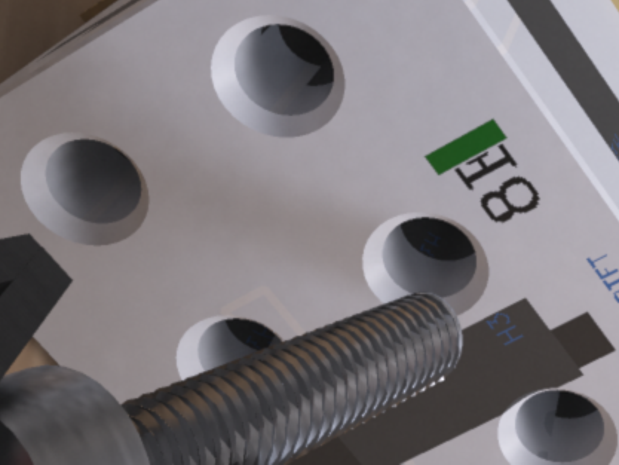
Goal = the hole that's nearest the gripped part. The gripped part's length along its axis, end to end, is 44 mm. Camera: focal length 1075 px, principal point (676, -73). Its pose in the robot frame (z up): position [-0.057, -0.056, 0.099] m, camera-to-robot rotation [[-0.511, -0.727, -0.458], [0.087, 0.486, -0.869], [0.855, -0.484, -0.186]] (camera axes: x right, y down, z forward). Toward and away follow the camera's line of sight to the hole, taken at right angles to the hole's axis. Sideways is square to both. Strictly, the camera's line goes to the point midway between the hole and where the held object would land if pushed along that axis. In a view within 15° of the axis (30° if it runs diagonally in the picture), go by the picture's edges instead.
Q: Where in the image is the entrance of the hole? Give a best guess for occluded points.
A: (425, 267)

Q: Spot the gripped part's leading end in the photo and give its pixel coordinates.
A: (425, 336)

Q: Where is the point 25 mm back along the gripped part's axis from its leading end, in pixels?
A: (213, 433)

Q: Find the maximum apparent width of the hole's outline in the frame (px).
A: 97 px

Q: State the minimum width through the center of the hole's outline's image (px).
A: 80 px

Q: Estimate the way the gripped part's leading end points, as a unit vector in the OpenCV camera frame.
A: [0.34, 0.10, 0.93]

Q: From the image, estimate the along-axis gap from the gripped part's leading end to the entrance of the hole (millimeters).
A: 12 mm

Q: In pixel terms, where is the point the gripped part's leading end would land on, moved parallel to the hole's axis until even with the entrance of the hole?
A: (457, 252)

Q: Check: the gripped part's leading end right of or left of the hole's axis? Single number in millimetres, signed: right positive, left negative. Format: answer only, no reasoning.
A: 2

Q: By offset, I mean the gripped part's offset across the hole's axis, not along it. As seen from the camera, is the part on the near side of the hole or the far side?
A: near

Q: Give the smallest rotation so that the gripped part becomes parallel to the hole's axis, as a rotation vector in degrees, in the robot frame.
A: [4, -1, 29]

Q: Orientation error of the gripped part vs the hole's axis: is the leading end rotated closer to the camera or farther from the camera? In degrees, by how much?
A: farther, 15 deg

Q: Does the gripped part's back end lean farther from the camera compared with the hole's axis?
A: no

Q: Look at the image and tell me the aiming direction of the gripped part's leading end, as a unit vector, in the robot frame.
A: [-0.68, -0.73, 0.07]

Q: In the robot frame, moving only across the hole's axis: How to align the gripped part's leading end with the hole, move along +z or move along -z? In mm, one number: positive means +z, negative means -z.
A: -4

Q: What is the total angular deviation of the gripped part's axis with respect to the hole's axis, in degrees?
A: 30 deg
